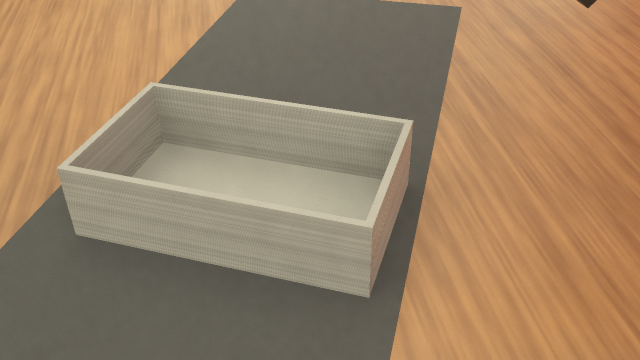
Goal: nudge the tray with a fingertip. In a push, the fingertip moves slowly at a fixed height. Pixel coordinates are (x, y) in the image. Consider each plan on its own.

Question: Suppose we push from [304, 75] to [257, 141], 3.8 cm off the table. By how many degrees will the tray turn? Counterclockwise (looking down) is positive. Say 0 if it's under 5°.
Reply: 0

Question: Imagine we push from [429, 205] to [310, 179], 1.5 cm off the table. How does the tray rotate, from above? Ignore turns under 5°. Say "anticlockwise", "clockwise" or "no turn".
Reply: anticlockwise

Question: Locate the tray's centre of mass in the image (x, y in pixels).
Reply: [247, 186]

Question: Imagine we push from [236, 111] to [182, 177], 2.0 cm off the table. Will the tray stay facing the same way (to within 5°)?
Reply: No.

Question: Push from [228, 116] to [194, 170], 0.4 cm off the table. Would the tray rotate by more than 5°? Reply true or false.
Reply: true

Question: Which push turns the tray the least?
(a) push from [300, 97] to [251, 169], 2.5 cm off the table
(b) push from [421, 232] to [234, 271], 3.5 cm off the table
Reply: (a)

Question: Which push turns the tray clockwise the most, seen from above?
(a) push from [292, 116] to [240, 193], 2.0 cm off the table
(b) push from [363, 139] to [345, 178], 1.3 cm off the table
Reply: (b)

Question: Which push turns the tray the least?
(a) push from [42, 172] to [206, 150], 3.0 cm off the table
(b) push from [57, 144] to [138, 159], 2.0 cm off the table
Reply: (b)
